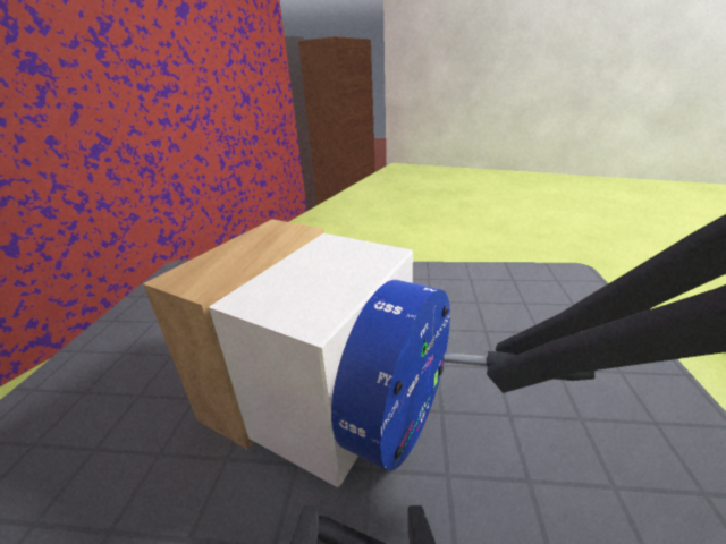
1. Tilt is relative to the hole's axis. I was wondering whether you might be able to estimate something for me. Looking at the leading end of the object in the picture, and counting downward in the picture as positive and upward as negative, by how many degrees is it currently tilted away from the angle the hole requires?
+12°
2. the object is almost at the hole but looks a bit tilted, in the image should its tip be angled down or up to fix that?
its tip should be angled up.
